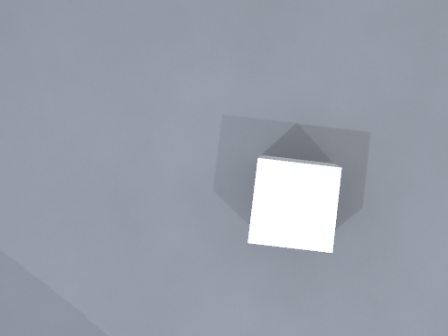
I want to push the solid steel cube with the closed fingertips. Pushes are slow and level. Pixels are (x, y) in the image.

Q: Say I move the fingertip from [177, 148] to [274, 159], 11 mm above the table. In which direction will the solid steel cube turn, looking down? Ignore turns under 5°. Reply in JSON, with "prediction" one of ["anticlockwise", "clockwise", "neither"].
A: {"prediction": "clockwise"}
